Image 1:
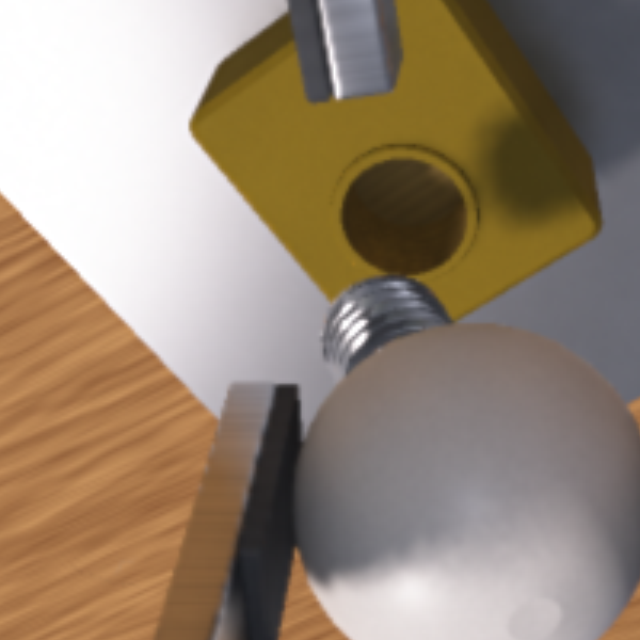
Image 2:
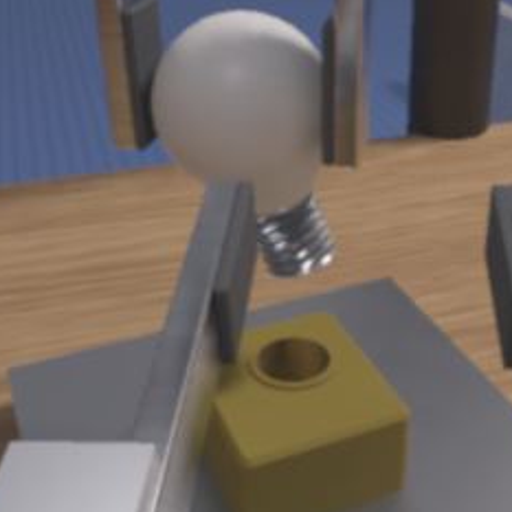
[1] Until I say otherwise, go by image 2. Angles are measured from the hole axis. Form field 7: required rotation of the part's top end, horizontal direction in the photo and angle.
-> Right, 17°
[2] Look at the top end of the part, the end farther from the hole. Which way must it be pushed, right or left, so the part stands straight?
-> Right
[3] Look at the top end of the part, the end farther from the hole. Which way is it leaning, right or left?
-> Left
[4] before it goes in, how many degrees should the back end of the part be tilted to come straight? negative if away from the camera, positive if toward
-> +5°
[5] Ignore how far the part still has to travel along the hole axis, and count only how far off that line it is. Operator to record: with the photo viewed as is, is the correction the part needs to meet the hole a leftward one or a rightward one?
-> Leftward
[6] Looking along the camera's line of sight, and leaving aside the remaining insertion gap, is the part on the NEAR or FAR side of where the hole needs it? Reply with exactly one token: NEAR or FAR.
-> FAR
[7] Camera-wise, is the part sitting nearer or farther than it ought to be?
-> farther
